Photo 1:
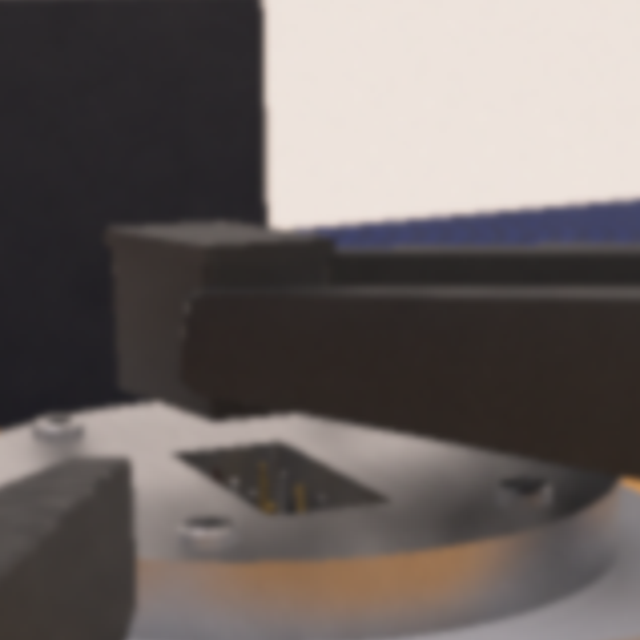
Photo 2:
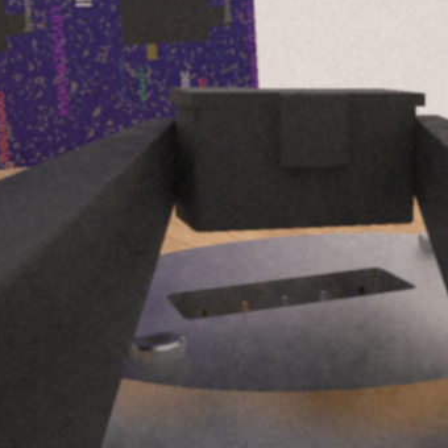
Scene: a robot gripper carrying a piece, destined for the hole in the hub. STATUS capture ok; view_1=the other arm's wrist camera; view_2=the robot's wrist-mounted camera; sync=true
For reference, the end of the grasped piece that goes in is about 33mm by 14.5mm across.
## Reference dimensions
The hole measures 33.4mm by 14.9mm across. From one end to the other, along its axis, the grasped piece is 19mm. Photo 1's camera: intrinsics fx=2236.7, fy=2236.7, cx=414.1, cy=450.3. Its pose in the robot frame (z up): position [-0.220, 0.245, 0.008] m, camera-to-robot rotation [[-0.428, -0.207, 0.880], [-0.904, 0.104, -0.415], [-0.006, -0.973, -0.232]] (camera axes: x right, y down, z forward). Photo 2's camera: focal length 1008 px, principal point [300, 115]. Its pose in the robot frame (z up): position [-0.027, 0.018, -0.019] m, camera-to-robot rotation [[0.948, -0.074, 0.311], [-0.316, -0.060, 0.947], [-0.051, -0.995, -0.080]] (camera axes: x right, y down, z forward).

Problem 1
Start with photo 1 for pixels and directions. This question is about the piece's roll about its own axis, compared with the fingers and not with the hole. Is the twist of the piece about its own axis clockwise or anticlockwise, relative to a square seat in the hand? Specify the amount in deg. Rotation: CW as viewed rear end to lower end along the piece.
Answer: Anticlockwise, 18 degrees
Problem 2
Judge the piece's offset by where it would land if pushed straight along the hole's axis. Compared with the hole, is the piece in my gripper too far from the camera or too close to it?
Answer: It's too far from the camera.
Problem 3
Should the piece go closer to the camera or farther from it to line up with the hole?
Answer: Closer
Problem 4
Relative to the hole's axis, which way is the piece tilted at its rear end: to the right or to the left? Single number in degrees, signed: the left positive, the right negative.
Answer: 1
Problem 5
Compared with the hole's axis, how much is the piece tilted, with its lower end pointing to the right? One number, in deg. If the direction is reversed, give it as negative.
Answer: 1
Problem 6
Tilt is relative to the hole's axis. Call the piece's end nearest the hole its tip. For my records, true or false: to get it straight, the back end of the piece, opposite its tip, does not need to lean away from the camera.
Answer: True
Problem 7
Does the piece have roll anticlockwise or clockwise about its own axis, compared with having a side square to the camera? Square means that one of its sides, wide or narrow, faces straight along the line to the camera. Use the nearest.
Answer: Anticlockwise
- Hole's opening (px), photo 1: [276, 476]
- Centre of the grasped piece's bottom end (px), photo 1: [221, 399]
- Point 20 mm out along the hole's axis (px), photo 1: [272, 305]
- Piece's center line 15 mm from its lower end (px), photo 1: [215, 268]
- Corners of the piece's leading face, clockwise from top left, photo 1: [116, 388], [229, 378], [336, 411], [211, 423]
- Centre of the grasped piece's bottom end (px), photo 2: [293, 220]
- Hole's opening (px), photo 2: [290, 291]
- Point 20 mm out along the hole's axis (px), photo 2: [283, 151]
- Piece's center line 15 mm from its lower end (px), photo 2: [295, 118]
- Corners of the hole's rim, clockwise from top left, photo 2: [164, 294], [378, 266], [420, 288], [185, 320]
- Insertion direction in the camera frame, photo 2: [0.05, 1.00, 0.08]
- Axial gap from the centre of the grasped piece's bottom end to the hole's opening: 9.1 mm
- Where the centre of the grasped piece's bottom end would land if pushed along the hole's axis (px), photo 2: [296, 280]
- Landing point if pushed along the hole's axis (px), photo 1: [223, 476]
